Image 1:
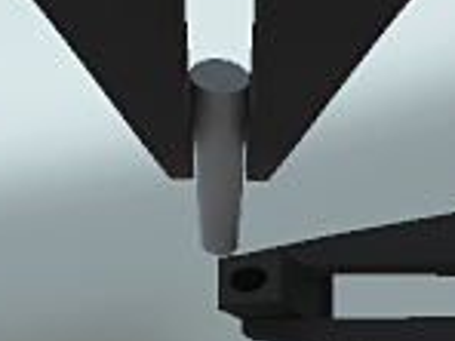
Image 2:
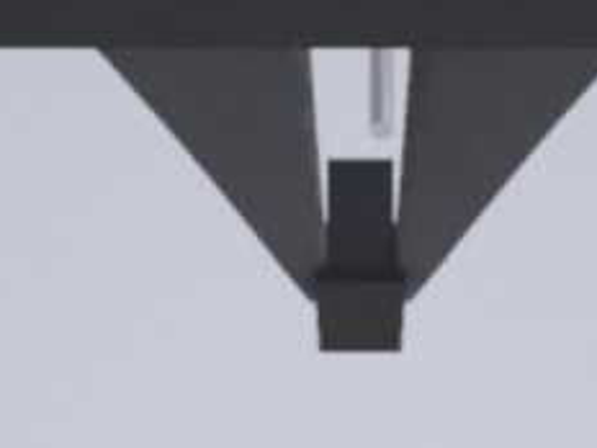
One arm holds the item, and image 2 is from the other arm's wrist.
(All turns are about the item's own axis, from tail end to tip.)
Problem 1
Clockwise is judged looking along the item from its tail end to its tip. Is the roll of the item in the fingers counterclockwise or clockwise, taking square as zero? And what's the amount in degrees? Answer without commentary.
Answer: 6° clockwise
